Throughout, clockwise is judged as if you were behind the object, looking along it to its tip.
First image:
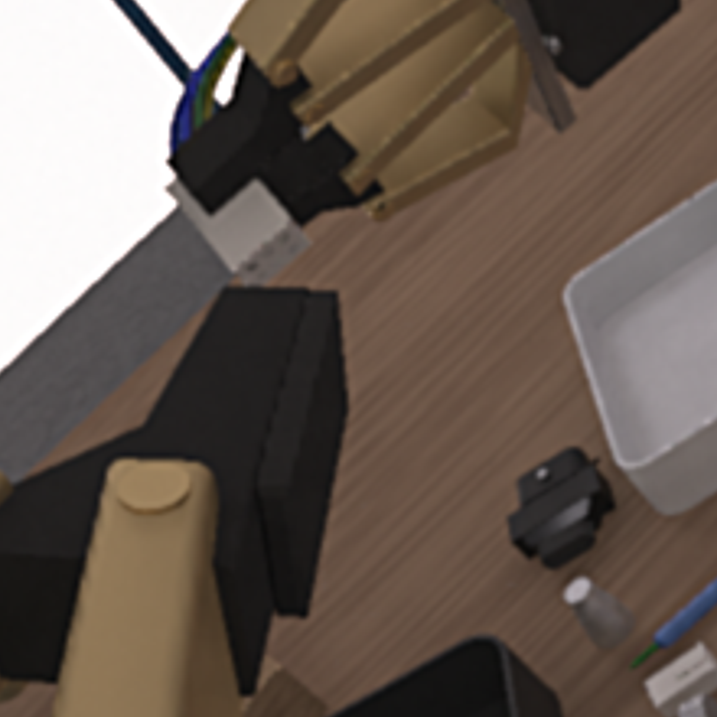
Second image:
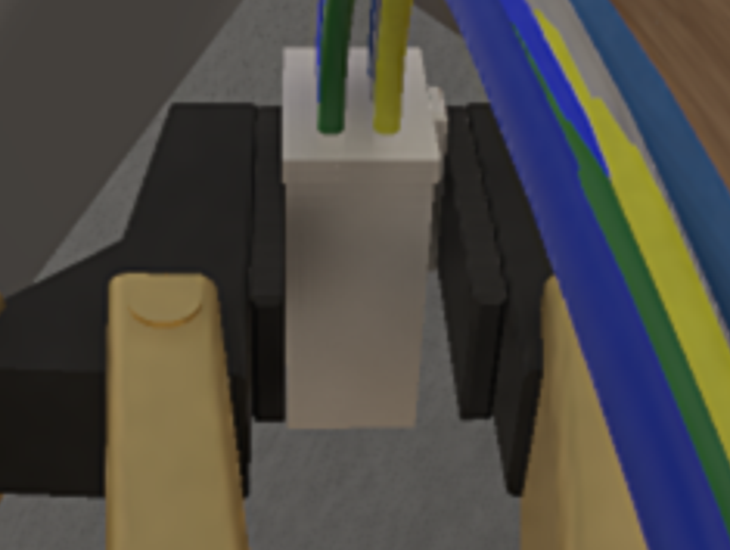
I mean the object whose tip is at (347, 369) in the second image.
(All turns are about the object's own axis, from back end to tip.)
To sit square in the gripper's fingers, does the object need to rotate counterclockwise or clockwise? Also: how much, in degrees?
0°
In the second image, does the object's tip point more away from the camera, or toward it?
Away
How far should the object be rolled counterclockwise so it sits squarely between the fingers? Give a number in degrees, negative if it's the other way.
0
